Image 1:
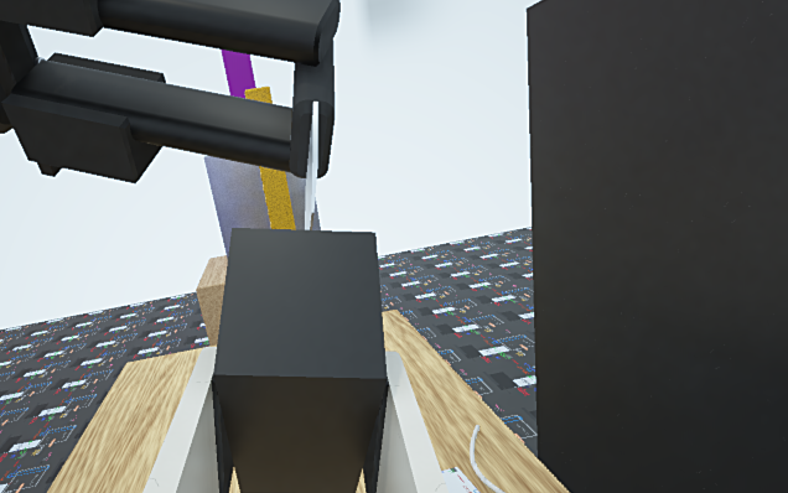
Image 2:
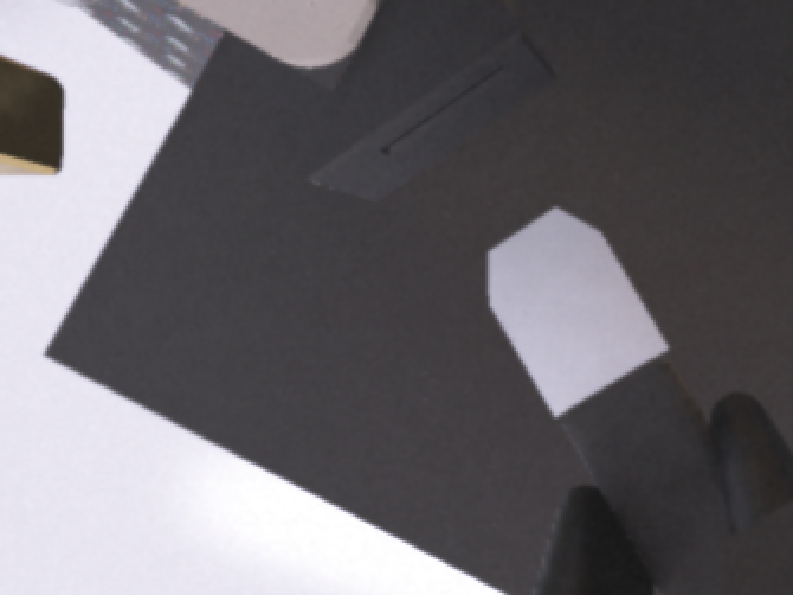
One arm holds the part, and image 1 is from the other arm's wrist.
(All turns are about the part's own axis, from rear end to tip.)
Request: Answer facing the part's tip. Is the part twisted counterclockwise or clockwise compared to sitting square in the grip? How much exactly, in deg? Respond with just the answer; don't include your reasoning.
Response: 3 deg clockwise

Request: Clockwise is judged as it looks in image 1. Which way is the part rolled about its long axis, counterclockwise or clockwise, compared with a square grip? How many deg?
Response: 3 deg clockwise

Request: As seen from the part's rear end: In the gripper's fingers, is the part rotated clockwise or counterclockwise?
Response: Counterclockwise

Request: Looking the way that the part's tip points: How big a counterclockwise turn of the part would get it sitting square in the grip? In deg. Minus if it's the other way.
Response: -3
